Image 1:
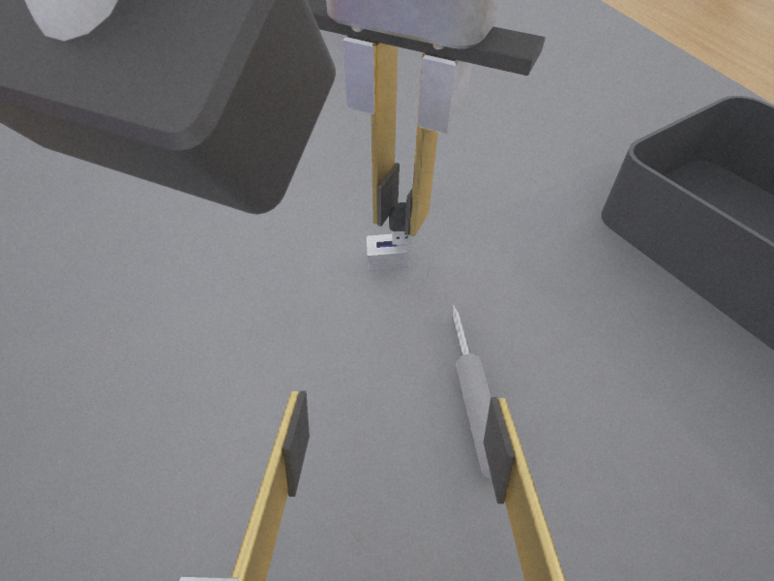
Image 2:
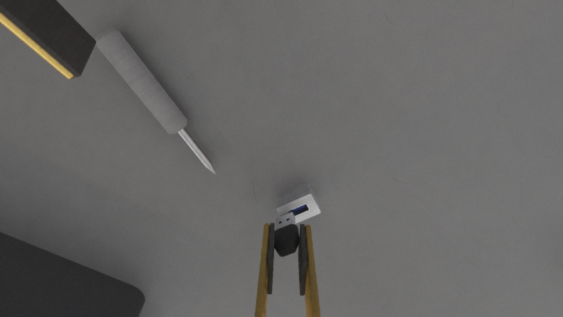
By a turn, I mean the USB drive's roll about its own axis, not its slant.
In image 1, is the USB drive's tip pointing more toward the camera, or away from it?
Away
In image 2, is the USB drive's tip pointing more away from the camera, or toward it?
Away
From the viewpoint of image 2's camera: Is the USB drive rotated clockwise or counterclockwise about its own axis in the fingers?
Counterclockwise
